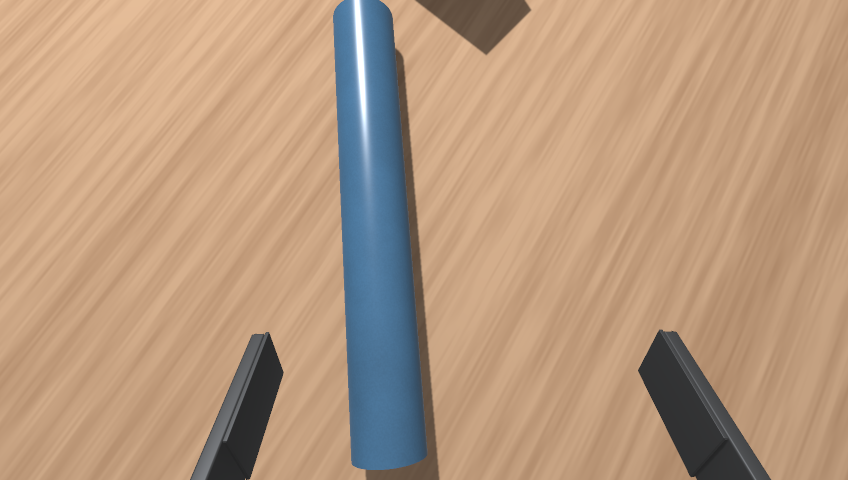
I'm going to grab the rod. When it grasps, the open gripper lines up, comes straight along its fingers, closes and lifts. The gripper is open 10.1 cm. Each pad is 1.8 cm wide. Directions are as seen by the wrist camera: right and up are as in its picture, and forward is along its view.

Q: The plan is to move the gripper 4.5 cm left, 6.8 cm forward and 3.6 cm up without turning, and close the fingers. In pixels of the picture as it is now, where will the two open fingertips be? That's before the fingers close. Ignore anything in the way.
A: [230, 228] and [459, 226]

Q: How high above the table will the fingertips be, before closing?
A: 2.5 cm

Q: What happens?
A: It's held firmly, and lifts cleanly.

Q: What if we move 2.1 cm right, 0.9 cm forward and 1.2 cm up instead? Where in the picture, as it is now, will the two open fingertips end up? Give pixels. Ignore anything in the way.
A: [360, 304] and [704, 302]

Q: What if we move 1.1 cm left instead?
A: [237, 353] and [607, 350]

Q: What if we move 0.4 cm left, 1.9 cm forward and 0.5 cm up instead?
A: [284, 320] and [600, 318]

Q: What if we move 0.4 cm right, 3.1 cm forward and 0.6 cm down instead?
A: [320, 346] and [609, 344]

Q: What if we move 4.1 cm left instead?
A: [128, 353] and [498, 350]

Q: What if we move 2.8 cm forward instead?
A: [307, 329] and [601, 327]

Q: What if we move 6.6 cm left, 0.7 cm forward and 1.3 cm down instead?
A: [57, 389] and [405, 387]

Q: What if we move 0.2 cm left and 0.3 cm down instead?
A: [270, 363] and [641, 361]
